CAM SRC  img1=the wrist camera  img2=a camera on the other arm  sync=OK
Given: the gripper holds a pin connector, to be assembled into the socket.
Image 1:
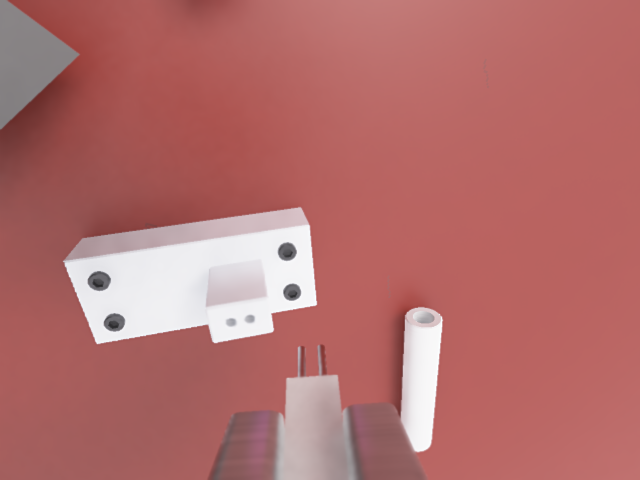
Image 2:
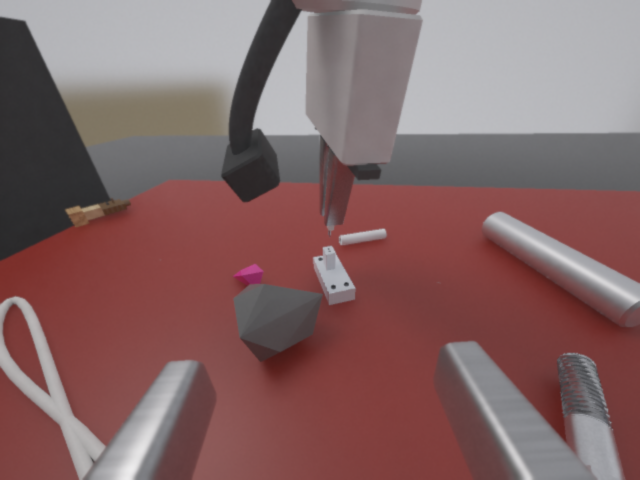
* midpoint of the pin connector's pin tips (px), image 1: (311, 348)
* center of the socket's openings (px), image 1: (240, 321)
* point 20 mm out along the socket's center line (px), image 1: (243, 405)
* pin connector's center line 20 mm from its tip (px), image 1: (315, 454)
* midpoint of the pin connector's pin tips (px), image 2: (329, 235)
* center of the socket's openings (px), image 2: (329, 250)
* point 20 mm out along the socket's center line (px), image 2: (328, 228)
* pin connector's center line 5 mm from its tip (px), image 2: (329, 230)
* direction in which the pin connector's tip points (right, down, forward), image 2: [-0.07, 0.78, 0.63]
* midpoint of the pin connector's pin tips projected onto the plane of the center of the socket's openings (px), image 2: (329, 242)
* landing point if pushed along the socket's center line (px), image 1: (305, 325)
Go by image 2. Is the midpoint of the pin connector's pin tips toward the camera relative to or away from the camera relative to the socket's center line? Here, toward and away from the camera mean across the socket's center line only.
away
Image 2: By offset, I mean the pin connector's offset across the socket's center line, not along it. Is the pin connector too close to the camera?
No.
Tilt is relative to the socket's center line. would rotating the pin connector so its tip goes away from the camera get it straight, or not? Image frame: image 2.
no
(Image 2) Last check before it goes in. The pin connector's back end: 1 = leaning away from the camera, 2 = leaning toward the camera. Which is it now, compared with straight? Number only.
2
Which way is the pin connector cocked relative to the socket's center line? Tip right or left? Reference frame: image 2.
left
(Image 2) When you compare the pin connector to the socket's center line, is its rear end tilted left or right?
right
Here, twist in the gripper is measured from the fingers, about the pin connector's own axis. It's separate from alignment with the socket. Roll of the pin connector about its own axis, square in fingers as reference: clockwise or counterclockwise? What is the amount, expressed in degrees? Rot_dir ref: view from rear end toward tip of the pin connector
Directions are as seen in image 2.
0°
